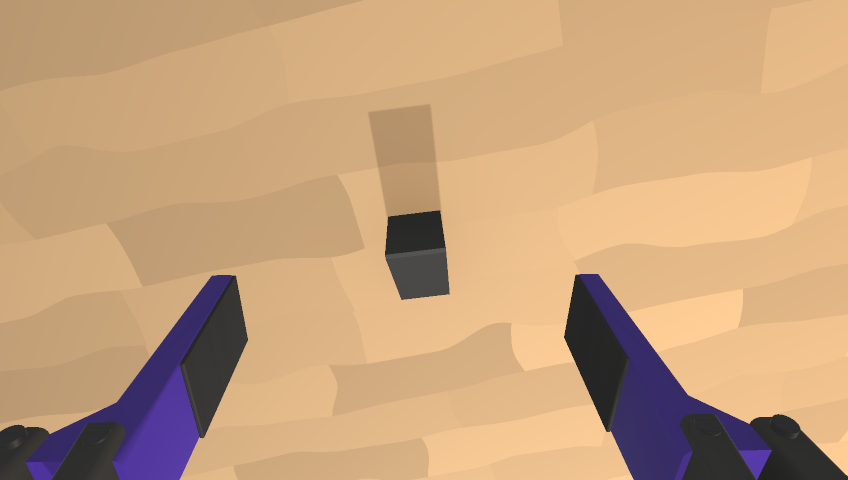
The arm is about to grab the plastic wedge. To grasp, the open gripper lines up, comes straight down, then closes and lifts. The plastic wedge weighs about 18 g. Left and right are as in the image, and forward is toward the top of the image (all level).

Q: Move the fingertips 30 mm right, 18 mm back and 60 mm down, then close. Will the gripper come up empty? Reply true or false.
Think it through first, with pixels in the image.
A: Open fingertips: (361, 259) and (590, 259)
Their height above the table: 16 mm
Way in: clear.
The fingers overlap it by 19 mm from their tips.
Width at the pads: 23 mm
Once gripped, the pads press on it head-on.
Weight: about 18 g
Center of mass: (418, 256), 3 mm horizontally from the middle of where it's gripped
The pads can hold that.
Answer: false

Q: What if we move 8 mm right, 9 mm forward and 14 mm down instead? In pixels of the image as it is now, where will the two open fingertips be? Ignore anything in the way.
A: (276, 260) and (585, 259)

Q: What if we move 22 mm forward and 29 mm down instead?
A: (257, 202) and (552, 202)

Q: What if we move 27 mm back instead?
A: (257, 376) and (559, 373)

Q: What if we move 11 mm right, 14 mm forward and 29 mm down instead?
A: (293, 225) and (581, 225)

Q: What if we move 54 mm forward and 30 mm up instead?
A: (151, 170) and (648, 172)

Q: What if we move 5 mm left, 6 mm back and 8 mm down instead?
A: (238, 309) and (545, 307)

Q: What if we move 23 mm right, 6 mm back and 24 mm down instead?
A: (332, 281) and (611, 280)
